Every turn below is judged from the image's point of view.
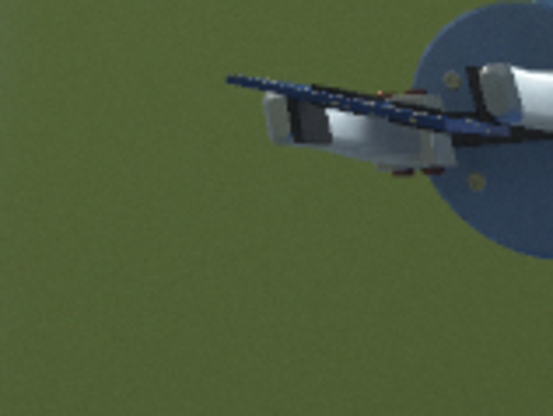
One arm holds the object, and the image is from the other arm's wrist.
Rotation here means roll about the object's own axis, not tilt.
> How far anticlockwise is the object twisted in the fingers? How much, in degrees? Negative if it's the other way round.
-17
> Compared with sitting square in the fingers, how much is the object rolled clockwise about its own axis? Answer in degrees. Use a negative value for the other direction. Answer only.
17
